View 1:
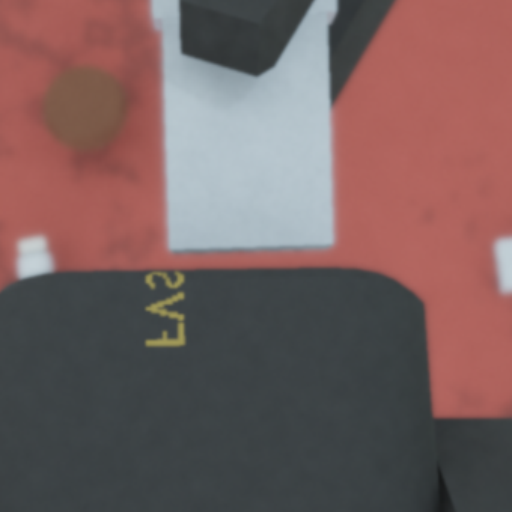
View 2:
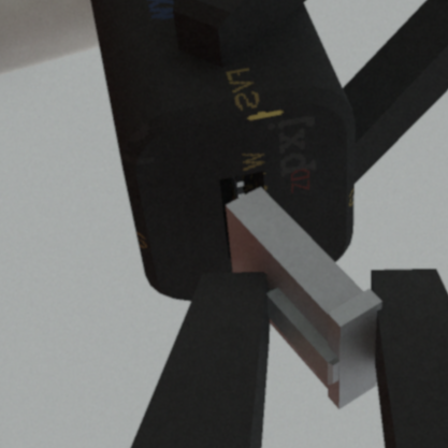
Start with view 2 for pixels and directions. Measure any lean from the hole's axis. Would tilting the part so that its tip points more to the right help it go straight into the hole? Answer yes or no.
yes

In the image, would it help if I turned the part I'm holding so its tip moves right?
Yes

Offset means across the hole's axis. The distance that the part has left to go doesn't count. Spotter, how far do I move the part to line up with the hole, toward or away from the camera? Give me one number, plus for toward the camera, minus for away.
-5 mm

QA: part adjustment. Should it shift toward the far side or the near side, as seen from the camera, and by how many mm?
Far side, 5 mm

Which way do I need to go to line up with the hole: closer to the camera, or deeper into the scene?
Deeper into the scene.
